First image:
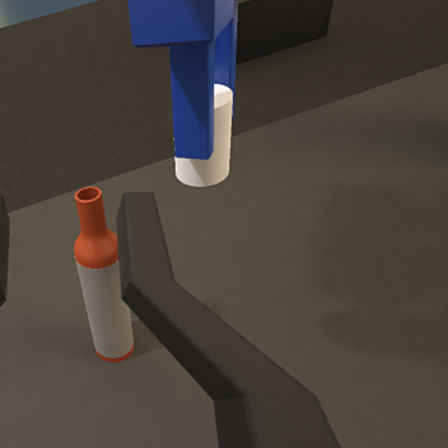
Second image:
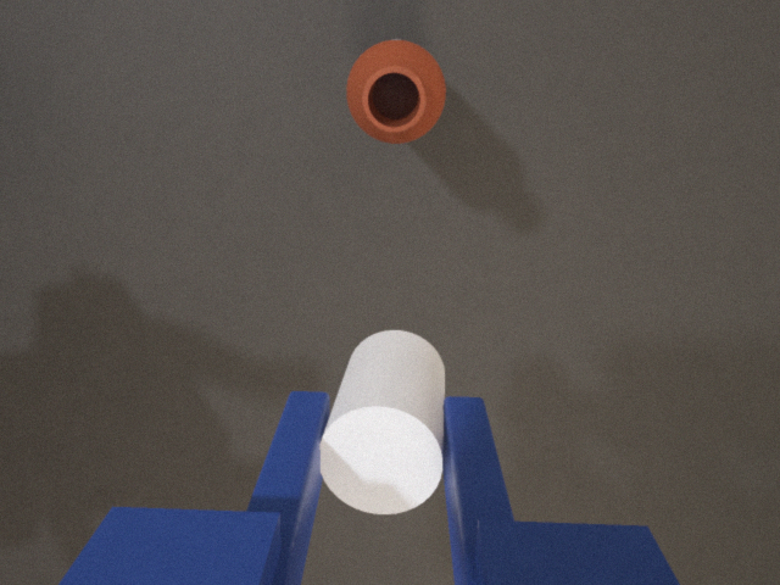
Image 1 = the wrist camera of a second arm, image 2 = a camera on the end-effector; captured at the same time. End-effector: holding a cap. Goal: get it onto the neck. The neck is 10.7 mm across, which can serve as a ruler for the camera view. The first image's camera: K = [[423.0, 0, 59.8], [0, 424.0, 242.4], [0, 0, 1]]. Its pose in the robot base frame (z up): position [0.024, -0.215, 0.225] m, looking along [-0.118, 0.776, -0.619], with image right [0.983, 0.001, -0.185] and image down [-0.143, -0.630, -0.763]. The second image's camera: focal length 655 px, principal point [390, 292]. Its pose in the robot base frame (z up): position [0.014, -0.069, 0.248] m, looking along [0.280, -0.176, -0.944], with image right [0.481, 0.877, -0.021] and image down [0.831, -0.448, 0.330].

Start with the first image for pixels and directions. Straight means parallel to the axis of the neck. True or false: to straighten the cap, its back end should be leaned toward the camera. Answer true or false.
false
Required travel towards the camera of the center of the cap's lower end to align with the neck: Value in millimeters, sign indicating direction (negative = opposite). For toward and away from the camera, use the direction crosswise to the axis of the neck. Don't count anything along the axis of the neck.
-16.4
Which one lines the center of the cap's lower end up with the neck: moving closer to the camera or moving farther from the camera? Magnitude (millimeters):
farther, 16.4 mm
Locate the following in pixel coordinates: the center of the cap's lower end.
[201, 172]
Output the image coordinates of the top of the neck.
[88, 193]
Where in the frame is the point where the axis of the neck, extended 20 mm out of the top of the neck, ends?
[80, 148]
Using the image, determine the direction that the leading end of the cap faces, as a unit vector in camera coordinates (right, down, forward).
[0.22, 0.72, 0.66]
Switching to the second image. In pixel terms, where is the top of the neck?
[394, 100]
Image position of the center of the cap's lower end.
[396, 374]
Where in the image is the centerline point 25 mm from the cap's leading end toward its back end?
[380, 458]
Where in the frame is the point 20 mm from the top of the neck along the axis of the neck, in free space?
[391, 108]
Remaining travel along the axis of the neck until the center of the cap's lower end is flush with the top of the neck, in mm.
14.5 mm
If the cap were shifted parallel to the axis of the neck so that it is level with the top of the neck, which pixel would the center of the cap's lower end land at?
[397, 340]
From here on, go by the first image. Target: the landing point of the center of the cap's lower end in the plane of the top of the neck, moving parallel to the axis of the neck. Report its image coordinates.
[201, 208]
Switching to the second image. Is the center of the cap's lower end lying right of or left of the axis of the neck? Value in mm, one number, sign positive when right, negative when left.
0.7
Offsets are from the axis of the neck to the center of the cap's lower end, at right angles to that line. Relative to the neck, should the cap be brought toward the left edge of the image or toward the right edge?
It should be brought toward the left edge.
